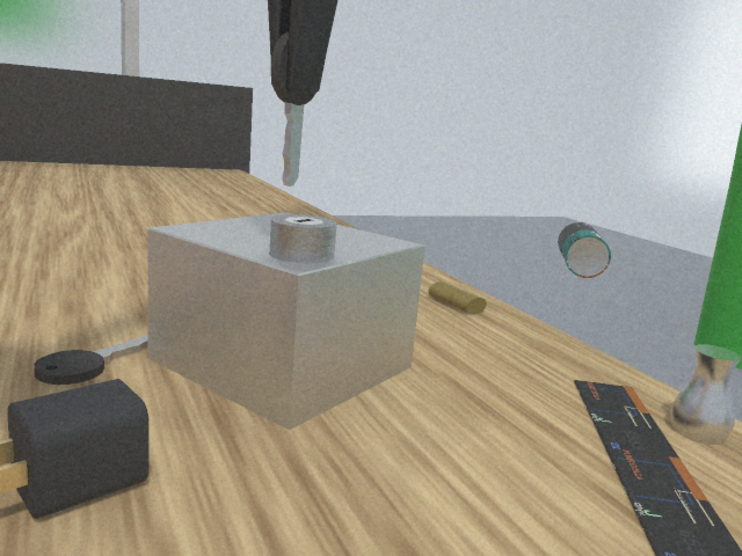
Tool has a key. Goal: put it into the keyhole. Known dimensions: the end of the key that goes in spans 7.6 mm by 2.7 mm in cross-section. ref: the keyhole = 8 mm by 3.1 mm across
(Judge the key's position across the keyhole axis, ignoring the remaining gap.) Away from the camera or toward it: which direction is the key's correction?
Toward the camera.
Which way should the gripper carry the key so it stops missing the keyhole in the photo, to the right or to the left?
It should carry it to the right.
